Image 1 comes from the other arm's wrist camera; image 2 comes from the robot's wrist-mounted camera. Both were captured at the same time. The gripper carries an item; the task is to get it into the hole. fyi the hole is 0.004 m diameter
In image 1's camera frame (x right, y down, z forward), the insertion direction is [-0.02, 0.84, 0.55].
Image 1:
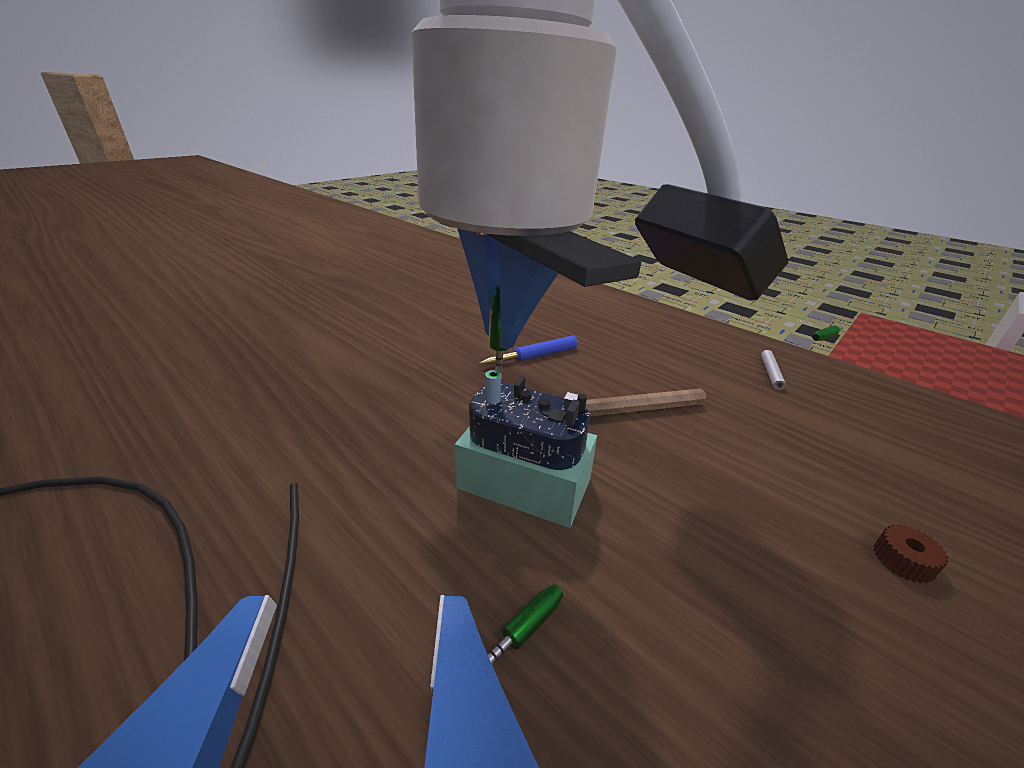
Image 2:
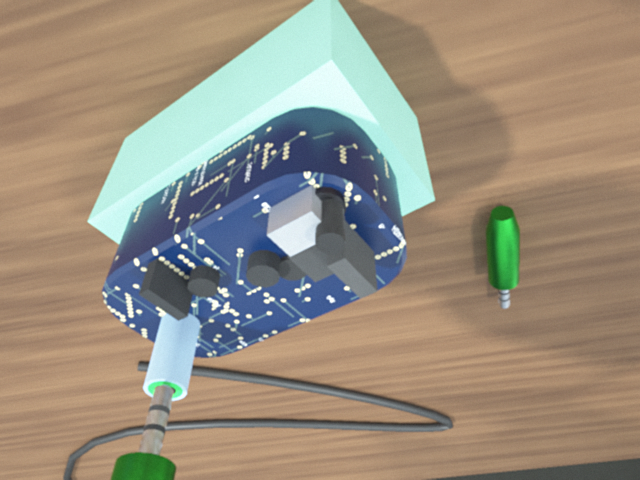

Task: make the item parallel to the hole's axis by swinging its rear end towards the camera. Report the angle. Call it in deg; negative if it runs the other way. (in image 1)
1
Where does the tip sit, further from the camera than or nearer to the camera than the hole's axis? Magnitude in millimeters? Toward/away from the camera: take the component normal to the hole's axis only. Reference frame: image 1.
0.7 mm further
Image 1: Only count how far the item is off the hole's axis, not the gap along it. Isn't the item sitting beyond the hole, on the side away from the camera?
Yes
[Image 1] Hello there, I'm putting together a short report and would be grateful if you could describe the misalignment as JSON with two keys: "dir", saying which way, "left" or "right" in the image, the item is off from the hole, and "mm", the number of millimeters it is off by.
{"dir": "right", "mm": 2.5}
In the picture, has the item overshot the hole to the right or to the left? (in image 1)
It has overshot to the right.
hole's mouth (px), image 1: (493,374)
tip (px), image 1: (498,371)
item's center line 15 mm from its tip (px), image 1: (500,344)
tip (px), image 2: (164,388)
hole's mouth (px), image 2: (165,390)
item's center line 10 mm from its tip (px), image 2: (151,442)
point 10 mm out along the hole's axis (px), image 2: (152,443)
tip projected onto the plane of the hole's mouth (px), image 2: (166,383)
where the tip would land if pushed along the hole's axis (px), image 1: (498,373)
